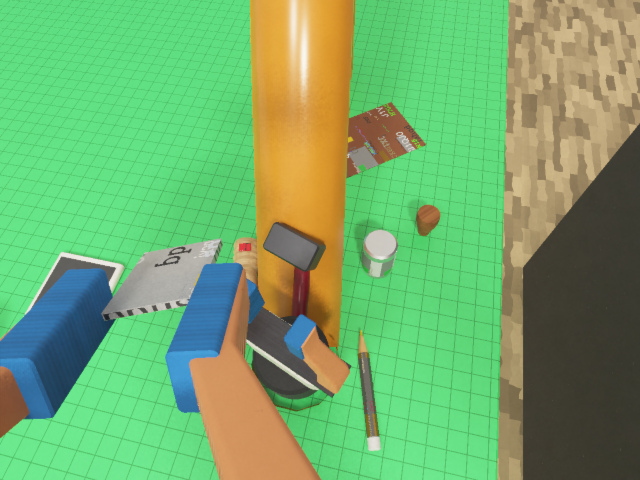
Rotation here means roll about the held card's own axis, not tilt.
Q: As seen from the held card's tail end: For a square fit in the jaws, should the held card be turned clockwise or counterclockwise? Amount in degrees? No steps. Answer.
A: 9° clockwise

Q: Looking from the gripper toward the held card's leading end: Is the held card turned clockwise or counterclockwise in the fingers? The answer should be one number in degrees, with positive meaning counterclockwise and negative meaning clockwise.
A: 9

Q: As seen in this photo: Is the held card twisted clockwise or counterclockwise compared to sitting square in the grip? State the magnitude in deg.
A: 9° counterclockwise
